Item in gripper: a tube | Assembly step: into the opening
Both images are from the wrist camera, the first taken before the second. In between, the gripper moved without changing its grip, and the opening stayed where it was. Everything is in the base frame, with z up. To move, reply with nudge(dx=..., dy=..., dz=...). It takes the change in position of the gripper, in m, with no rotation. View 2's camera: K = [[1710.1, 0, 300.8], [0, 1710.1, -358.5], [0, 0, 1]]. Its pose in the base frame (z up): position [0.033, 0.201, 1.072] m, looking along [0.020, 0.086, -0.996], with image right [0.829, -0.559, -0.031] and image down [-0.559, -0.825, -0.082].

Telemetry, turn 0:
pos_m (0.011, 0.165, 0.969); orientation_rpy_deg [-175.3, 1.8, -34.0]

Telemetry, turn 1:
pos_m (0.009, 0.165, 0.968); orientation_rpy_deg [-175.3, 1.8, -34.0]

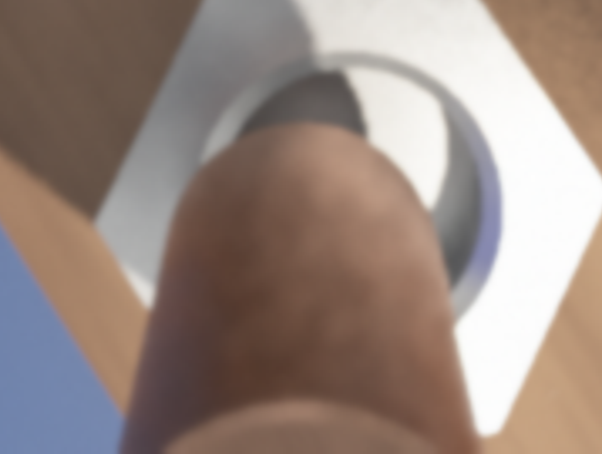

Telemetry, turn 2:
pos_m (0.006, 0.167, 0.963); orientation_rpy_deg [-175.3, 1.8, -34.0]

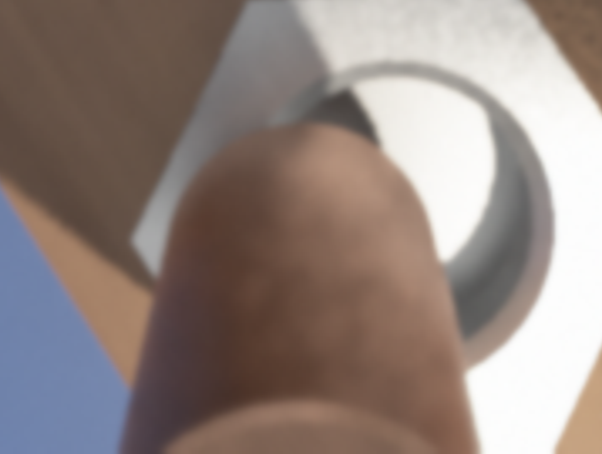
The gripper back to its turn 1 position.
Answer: nudge(dx=0.003, dy=-0.002, dz=0.005)
